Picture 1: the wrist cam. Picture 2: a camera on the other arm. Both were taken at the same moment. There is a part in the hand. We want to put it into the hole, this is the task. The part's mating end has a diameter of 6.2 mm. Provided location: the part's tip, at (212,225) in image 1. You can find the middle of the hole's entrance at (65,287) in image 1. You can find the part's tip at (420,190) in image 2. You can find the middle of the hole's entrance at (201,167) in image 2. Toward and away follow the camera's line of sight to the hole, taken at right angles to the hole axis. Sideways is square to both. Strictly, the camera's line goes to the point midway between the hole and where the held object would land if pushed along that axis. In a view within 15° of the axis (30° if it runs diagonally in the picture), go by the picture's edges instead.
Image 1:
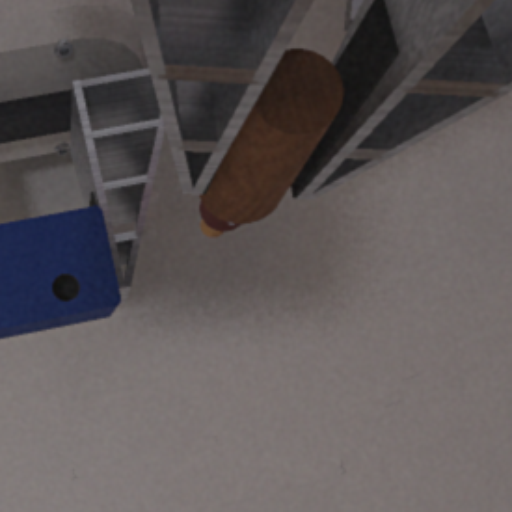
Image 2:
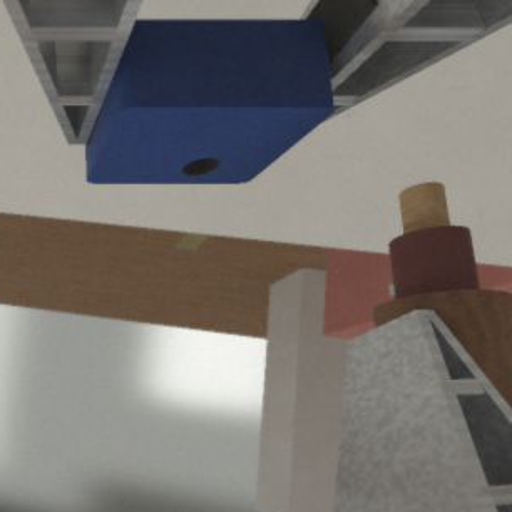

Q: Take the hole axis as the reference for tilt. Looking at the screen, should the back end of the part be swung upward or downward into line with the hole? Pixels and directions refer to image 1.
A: downward
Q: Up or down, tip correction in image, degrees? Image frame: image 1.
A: Up 3°
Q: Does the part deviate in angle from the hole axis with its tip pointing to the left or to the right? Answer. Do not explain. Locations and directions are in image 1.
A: right
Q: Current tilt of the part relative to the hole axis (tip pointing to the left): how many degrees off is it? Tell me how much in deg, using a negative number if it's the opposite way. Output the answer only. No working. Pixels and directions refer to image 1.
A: -4
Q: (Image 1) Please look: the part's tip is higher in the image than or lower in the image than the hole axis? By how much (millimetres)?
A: higher, 13.6 mm
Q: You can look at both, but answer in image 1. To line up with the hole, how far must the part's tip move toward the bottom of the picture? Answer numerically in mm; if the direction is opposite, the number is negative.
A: 13.6
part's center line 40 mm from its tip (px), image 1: (273,128)
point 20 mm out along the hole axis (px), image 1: (70,264)
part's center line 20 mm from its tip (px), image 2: (435,293)
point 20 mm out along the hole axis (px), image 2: (208,263)
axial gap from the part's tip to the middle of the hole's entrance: 7.8 mm
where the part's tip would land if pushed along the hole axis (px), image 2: (414,151)
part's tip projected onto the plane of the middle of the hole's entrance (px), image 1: (202,236)
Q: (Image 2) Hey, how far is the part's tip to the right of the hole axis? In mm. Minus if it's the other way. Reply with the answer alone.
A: 33.6
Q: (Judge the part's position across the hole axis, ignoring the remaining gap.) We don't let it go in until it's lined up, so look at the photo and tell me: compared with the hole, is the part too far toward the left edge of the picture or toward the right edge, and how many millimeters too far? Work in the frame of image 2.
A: Toward the right edge, 33.6 mm
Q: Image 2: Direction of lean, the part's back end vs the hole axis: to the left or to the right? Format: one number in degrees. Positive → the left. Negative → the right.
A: 1
